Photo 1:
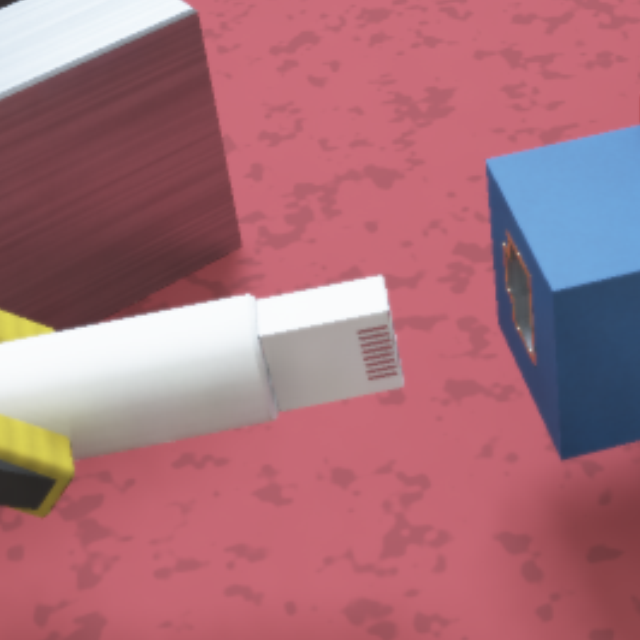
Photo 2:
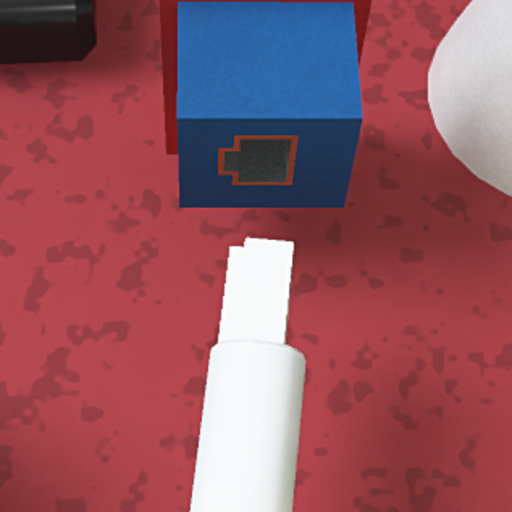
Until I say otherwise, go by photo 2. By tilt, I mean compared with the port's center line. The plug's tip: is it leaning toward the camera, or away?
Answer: toward

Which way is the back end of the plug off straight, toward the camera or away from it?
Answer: Away from the camera, by 3°.

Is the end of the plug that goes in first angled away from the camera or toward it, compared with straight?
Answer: toward

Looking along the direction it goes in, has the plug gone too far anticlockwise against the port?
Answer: Yes

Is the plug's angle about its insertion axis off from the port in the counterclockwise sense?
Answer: Yes.

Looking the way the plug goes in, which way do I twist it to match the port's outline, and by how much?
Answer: Clockwise, 3°

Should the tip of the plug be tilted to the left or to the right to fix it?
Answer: The tip should be tilted to the left.
